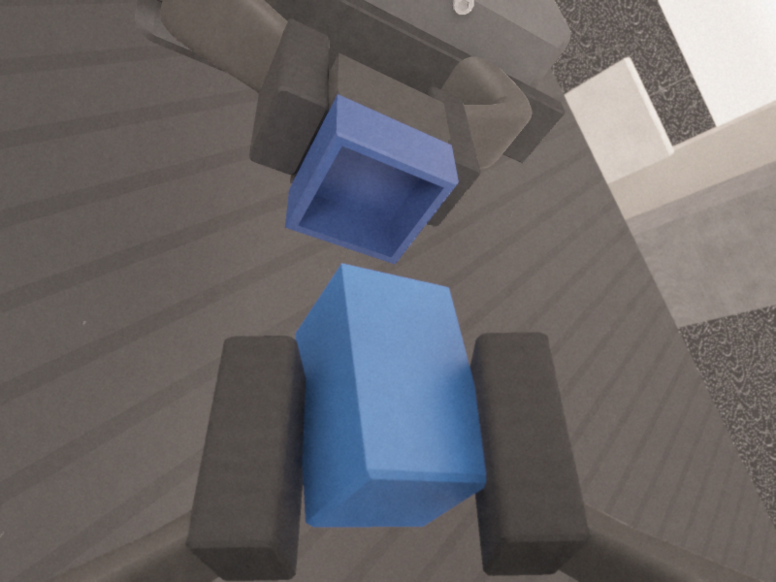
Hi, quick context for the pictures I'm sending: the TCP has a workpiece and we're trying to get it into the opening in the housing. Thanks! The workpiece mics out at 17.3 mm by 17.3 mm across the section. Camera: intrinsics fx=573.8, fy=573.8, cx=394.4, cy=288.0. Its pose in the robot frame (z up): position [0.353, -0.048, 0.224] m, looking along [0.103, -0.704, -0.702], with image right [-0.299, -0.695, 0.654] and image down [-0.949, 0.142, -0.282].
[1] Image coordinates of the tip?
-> (369, 307)
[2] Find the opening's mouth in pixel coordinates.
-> (369, 207)
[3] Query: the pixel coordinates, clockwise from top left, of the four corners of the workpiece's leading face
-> (343, 263), (440, 285), (391, 342), (301, 327)
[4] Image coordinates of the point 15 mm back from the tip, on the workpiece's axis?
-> (383, 396)
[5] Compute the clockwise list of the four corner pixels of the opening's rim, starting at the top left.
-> (342, 145), (444, 187), (391, 257), (297, 225)
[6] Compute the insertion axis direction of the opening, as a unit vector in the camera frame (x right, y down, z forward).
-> [-0.05, -0.76, 0.65]
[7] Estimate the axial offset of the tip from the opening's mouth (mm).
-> 22 mm
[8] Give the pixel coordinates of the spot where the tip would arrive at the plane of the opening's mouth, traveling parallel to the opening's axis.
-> (367, 210)
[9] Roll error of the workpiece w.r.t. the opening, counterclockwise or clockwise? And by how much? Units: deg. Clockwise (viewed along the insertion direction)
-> 0 degrees
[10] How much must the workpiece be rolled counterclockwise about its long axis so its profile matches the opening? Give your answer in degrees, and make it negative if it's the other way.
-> 0
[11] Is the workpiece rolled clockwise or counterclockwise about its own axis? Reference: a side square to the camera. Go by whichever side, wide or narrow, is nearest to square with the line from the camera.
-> Clockwise
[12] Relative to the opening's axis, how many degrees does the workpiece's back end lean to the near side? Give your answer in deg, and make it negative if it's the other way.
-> -3
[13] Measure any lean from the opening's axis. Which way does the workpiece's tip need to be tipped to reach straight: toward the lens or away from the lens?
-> Away from the lens, by 3°.
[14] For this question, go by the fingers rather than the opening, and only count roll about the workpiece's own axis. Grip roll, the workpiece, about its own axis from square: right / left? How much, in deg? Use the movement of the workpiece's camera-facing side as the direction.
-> Right, 28 degrees
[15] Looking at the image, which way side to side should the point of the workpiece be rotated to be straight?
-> Right
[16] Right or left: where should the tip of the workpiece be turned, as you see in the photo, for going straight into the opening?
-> right
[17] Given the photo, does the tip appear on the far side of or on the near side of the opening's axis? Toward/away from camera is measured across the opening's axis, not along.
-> Far side
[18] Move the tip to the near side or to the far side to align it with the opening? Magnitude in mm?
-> Near side, 1 mm
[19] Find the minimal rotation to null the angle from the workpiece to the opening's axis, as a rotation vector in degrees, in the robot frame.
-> [-2, 0, -6]
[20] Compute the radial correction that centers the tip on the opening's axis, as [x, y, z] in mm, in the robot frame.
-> [0.3, 0.1, 0.7]
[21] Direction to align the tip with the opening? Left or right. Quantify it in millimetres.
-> 0 mm
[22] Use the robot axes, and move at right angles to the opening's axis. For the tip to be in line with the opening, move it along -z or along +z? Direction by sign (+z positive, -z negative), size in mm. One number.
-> 1
